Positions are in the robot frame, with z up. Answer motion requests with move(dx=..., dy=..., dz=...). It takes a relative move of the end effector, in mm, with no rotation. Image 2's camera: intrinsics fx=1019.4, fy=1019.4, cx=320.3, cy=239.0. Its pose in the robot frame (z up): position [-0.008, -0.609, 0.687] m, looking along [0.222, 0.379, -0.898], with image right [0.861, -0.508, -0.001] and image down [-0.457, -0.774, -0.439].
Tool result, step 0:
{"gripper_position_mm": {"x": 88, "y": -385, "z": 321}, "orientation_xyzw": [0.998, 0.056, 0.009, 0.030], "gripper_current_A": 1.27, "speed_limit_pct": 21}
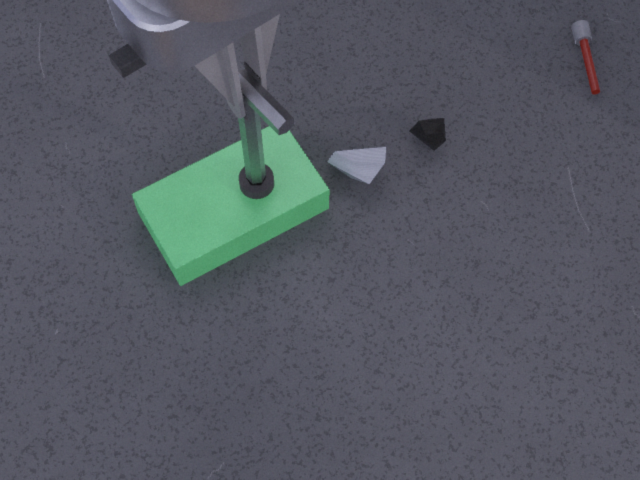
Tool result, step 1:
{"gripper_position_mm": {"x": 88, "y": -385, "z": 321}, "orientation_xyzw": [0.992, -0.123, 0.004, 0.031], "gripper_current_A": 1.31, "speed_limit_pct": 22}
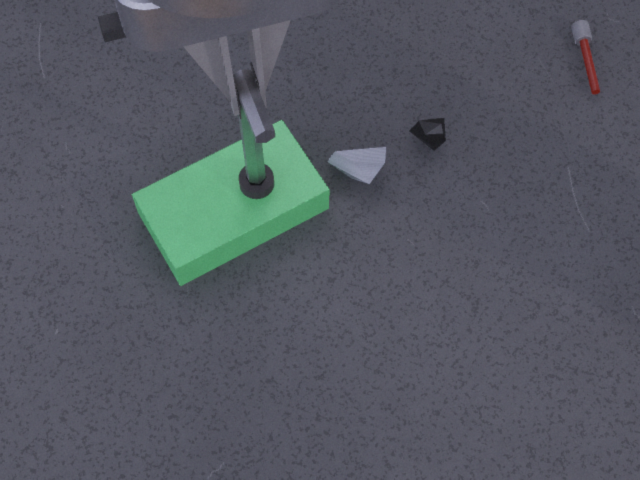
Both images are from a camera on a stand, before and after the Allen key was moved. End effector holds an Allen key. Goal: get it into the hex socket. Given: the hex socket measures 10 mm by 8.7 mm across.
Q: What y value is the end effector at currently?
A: -385 mm

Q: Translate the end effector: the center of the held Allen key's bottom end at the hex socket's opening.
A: move(dx=0, dy=0, dz=-1)

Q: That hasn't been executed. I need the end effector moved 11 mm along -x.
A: move(dx=-11, dy=0, dz=0)
